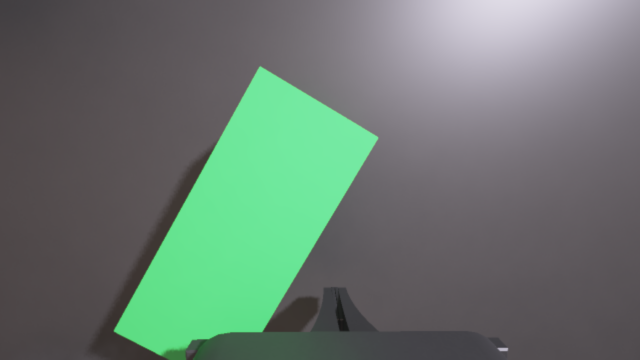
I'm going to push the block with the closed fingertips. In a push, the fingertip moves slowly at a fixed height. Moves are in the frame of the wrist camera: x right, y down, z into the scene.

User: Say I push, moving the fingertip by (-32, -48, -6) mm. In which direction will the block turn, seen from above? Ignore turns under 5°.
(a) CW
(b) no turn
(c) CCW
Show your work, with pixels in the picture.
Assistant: The push goes from (334, 294) to (260, 188).
In the picture, it goes mostly up.
The center of mass is at (255, 219). Projected to the push's height, it's at (260, 213).
The push's line passes right of the center of mass.
Pushing up, right of the center of mass, turns it counterclockwise.
Answer: c

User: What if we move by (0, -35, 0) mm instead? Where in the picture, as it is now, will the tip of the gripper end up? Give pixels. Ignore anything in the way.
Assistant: (334, 215)

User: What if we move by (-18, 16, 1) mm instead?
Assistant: (293, 329)

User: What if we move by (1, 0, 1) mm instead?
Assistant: (335, 293)
